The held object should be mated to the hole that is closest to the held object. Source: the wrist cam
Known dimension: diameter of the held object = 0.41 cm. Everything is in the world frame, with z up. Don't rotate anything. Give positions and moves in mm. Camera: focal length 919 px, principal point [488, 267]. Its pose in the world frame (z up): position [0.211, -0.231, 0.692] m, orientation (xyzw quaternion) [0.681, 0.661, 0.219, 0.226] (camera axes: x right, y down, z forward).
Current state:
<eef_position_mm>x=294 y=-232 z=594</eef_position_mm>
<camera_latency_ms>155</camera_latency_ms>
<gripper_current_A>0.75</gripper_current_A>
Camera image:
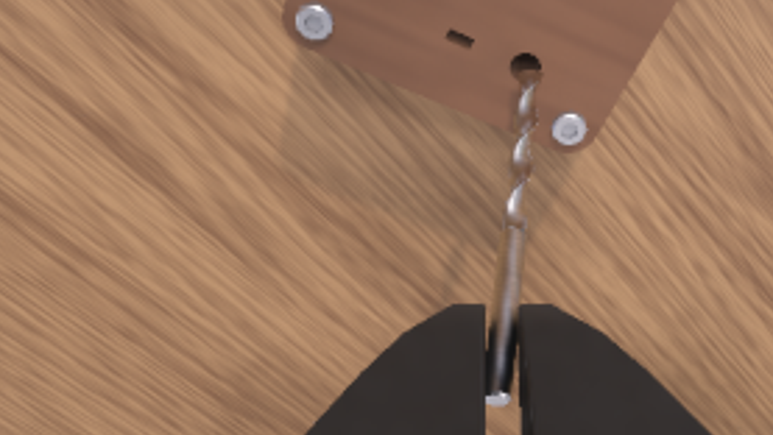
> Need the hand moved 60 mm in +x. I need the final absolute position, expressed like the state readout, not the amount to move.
x=354 y=-232 z=594

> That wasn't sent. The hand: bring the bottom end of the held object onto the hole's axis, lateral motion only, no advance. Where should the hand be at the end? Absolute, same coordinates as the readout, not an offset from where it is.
x=295 y=-233 z=594
